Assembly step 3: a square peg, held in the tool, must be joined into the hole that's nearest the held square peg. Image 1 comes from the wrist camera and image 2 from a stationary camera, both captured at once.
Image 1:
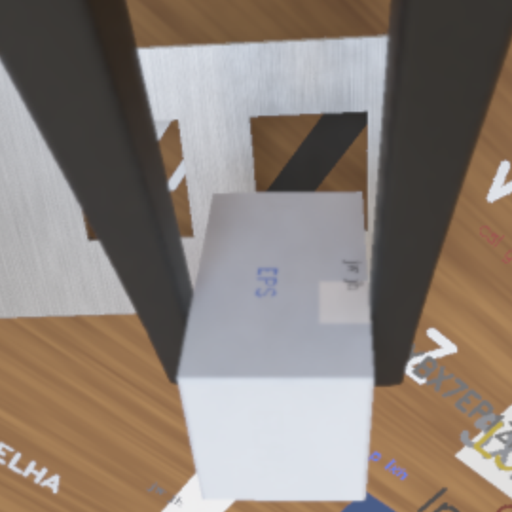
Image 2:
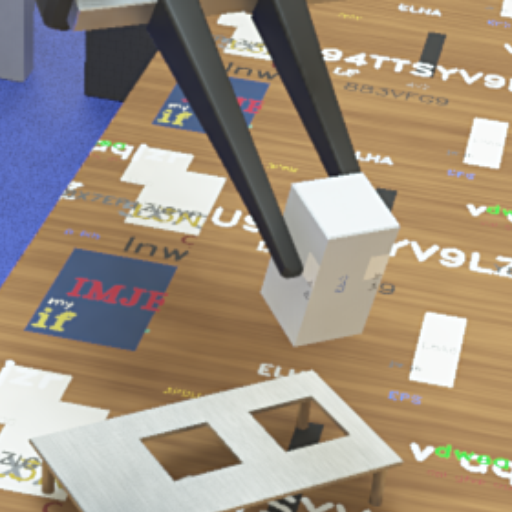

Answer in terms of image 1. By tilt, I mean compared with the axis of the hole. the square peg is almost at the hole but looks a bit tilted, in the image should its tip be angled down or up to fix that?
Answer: its tip should be angled down.
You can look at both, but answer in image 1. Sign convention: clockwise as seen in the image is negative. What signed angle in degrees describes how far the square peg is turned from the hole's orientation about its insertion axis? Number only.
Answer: -1.9
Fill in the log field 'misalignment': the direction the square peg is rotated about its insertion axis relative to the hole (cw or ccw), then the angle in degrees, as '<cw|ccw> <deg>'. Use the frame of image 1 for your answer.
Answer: cw 1.9
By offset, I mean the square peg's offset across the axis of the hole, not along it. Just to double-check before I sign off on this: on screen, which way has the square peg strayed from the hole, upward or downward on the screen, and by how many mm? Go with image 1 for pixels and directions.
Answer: Downward, 3.4 mm
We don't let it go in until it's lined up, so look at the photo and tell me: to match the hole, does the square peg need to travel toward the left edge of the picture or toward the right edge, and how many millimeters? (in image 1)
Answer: Toward the right edge, 3.0 mm
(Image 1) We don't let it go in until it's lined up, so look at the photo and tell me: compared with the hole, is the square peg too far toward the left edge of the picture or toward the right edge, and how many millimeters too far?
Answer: Toward the left edge, 3.0 mm
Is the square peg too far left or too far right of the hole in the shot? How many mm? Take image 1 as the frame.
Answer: Left, 3.0 mm
